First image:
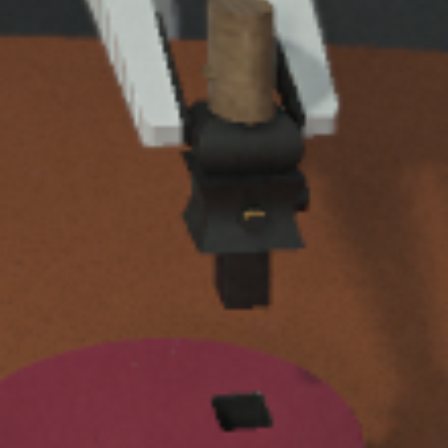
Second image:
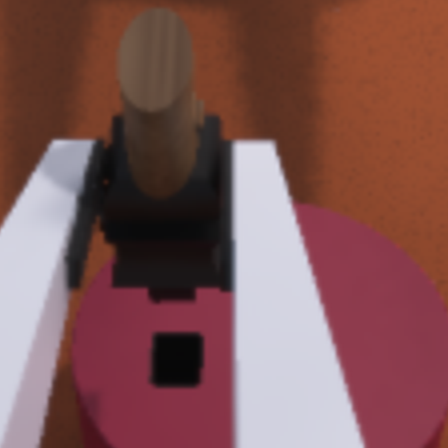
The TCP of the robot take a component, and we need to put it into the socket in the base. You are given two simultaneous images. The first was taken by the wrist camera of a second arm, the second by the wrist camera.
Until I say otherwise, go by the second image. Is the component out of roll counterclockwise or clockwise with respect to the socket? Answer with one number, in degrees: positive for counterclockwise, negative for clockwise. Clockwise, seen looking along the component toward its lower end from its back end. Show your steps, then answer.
Across its lower end, its midline runs from [151, 278] to [196, 277]
Matched to the socket, that would run from [151, 278] to [196, 277]
So it's rolled about 0°
Answer: 0

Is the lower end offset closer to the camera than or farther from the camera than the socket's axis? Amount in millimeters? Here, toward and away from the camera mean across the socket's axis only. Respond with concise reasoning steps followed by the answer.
The second image: lower end at [174, 278], socket at [176, 358]
The first image: lower end at [241, 297], socket at [241, 411]
Let g be the gap along the axis, d the offset away from the second image's camera, and s the offset to the right in the second image
s ≈ 0.0 mm
In the second image it looks 15.2 mm out along the axis: 0.59 g + 0.8 d = 15.2
In the first image it looks 21.6 mm out along the axis: 0.85 g - 0.5 d - 0.13 s = 21.6
Solving: g = 25.5 mm, d = 0.2 mm
Answer: farther, 0.2 mm

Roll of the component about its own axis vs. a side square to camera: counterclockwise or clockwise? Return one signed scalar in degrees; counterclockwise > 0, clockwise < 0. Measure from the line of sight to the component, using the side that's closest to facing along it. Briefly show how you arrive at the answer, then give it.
Across its lower end, its midline runs from [151, 278] to [196, 277]
Square to the camera, that would run from [151, 280] to [195, 275]
So it's rolled about 6° clockwise
Answer: -6

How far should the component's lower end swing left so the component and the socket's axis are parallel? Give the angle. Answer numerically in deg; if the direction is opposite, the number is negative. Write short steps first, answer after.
Lower end at [174, 278]
50 mm back along its center line: [158, 89]
If it were straight, that would be at [166, 70]
The difference has a component of 9.3 px left
At about 6.43 px/mm, that's 9.3 / 6.43 = 1.4 mm
Its back end leans asin(1.4 / 50) = 2° that way, so its lower end points right
Answer: 2

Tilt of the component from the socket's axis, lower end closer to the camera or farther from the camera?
farther
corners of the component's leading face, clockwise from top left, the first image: [215, 288], [257, 286], [269, 307], [225, 310]
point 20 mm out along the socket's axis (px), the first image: [241, 322]
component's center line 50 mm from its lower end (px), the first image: [240, 40]
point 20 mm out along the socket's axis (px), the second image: [174, 296]
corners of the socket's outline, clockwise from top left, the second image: [154, 332], [201, 333], [200, 385], [150, 385]
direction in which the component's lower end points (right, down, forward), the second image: [-0.01, 0.65, 0.76]
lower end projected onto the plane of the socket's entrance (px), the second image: [176, 358]
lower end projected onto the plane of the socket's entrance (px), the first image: [241, 411]
